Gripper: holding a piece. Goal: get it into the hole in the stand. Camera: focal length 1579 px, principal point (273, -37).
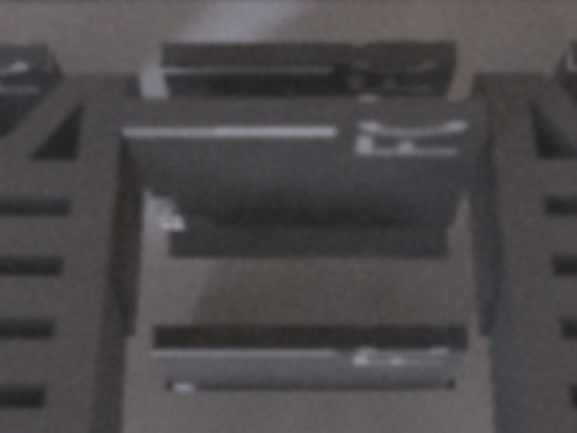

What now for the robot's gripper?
It's lined up and straight, so slide it straight in.
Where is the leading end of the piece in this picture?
(307, 216)
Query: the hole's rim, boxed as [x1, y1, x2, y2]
[169, 222, 449, 258]
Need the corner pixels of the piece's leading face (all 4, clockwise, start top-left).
(165, 205), (449, 204), (450, 228), (165, 229)
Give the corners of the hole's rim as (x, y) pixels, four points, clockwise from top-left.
(170, 223), (448, 222), (449, 257), (169, 258)
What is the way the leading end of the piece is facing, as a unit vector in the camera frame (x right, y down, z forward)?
[0.03, 0.36, 0.93]
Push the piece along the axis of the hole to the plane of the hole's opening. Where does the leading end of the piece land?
(307, 238)
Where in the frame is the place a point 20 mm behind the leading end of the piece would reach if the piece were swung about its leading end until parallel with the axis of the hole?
(307, 157)
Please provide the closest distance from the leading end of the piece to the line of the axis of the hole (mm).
0
